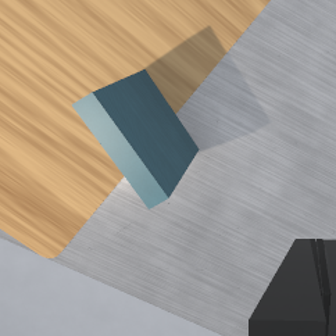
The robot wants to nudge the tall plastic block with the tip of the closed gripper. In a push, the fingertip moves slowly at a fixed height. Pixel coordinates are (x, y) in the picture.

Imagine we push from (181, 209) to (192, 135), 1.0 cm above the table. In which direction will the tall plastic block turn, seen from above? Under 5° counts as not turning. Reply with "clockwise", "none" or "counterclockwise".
counterclockwise
